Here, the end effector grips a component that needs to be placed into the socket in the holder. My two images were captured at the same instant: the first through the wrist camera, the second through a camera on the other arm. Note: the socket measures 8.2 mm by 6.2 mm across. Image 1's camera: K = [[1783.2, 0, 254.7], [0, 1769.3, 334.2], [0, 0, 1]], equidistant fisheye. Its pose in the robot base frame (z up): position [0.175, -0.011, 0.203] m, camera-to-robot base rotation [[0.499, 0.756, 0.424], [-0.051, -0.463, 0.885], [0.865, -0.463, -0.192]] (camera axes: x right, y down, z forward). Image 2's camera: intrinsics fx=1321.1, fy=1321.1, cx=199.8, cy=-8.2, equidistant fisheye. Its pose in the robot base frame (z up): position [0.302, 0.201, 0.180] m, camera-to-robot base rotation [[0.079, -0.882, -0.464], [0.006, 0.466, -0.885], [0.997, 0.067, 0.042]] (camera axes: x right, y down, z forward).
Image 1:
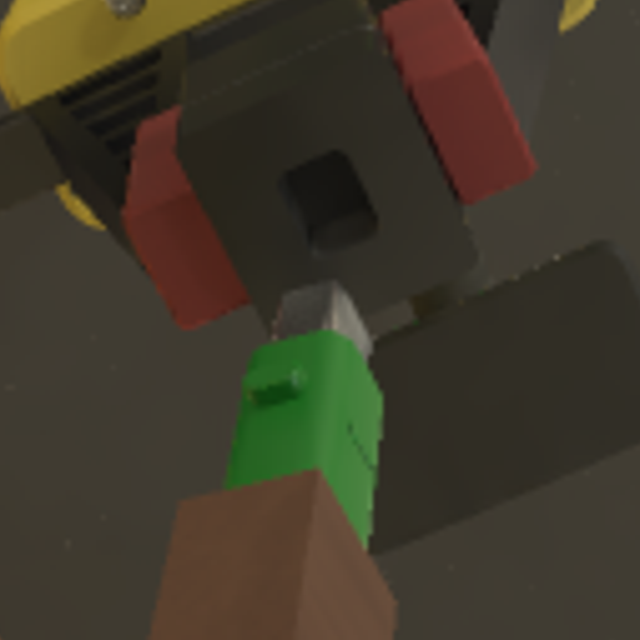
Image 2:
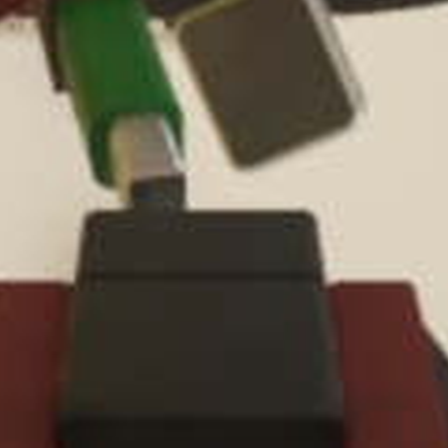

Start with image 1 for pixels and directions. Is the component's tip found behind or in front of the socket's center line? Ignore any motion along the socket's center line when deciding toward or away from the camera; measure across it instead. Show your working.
Image 1: tip at (326, 318), socket at (329, 204)
Image 2: tip at (158, 206), socket at (200, 315)
Let g be the gap along the axis, d the offset away from image 1's camera, and s the offset to the right in image 1
s ≈ -1.7 mm
In image 1 it looks 8.8 mm out along the axis: 0.32 g + 0.95 d + 0.02 s = 8.8
In image 2 it looks 9.1 mm out along the axis: 0.6 g + 0.77 d + 0.23 s = 9.1
Solving: g = 6.8 mm, d = 7.0 mm
So: Behind

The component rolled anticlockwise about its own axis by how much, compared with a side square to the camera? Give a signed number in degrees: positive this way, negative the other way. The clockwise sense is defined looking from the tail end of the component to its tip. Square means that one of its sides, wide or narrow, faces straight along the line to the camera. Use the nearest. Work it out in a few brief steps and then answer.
Across its tip, its midline runs from (295, 327) to (356, 310)
Square to the camera, that would run from (292, 314) to (359, 323)
So it's rolled about 30° anticlockwise
So: 30

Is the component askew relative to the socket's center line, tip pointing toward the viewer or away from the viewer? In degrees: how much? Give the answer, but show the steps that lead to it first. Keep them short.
Tip at (326, 318)
30 mm back along its center line: (282, 602)
If it were straight, that would be at (351, 498)
The difference has a component of 103.6 px away from the viewer
At about 13.42 px/mm, that's 103.6 / 13.42 = 7.7 mm
Its tail end leans asin(7.7 / 30) = 15° that way, so its tip points toward the viewer
So: Toward, 15°

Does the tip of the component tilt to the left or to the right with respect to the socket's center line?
Right
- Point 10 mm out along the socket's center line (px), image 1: (336, 246)
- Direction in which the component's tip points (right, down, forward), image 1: [0.12, -0.63, 0.77]
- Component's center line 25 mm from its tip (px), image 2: (101, 36)
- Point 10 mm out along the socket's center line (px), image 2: (200, 247)
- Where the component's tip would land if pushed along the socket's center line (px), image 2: (155, 253)
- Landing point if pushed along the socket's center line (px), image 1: (321, 286)
